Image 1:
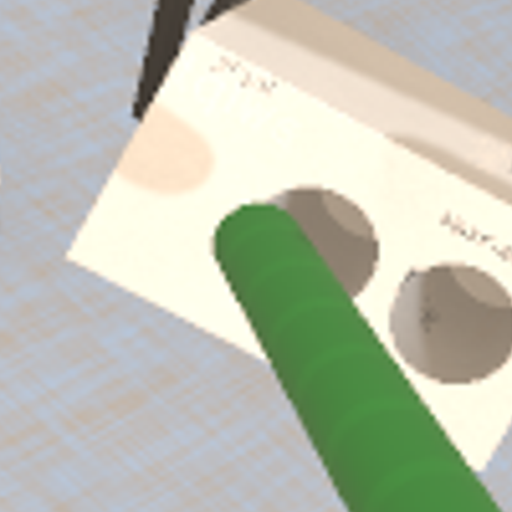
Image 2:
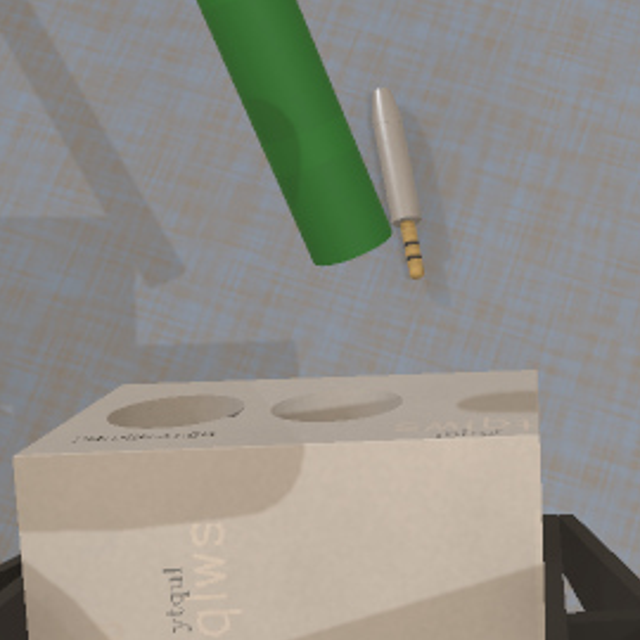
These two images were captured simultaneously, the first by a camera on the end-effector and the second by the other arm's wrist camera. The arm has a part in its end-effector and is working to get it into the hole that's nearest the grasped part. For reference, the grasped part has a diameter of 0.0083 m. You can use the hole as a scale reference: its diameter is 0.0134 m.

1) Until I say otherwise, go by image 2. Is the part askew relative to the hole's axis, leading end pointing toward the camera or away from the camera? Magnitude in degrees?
Away, 9.9°

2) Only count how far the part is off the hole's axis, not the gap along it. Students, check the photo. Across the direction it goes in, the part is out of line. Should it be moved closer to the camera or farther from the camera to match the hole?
Farther

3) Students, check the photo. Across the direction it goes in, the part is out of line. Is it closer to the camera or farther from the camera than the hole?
Closer

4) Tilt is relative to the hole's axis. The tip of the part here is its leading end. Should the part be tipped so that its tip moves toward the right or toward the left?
Its tip should move toward the left.

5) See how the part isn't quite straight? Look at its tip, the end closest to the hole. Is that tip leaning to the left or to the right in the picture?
Right
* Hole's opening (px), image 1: x=312, y=248
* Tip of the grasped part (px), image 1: x=258, y=244
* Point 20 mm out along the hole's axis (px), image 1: x=258, y=300
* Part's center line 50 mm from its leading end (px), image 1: x=335, y=369
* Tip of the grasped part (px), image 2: x=353, y=246
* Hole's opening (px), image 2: x=337, y=404
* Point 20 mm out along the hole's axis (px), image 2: x=328, y=212
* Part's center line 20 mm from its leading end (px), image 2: x=270, y=54
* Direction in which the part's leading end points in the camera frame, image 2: [0.31, 0.89, 0.34]
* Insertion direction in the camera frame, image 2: [0.02, 0.99, 0.12]
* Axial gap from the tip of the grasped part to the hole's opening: 17 mm
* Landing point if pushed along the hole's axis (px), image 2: x=361, y=413
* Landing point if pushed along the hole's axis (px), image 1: x=303, y=204
